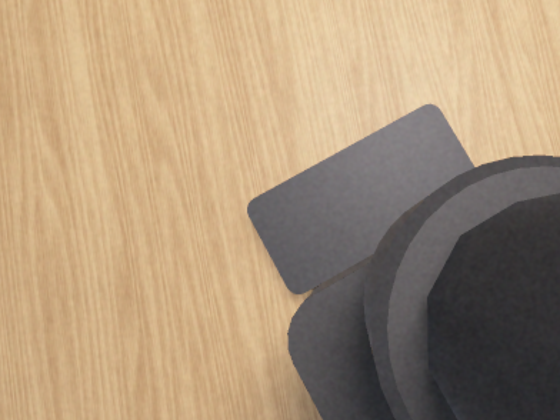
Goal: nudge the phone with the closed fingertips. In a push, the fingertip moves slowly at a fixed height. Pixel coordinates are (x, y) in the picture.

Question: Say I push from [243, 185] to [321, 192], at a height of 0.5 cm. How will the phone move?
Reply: It slides, and turns counterclockwise by about 10° (seen from above).
